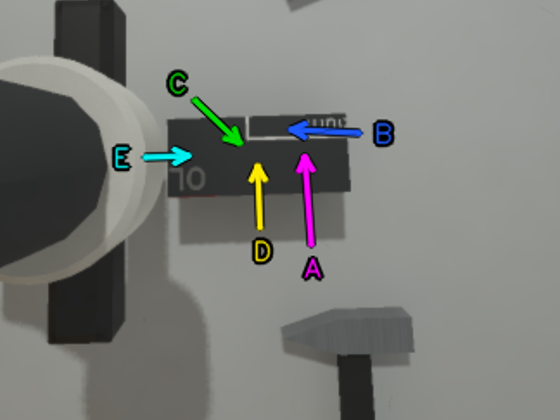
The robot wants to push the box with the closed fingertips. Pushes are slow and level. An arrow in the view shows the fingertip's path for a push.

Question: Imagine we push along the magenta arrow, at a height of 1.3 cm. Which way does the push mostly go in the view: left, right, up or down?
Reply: up

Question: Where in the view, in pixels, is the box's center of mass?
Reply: (256, 154)

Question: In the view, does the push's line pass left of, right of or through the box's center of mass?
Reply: Right of it

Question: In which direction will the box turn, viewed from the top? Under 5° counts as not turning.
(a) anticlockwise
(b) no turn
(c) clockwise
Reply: a
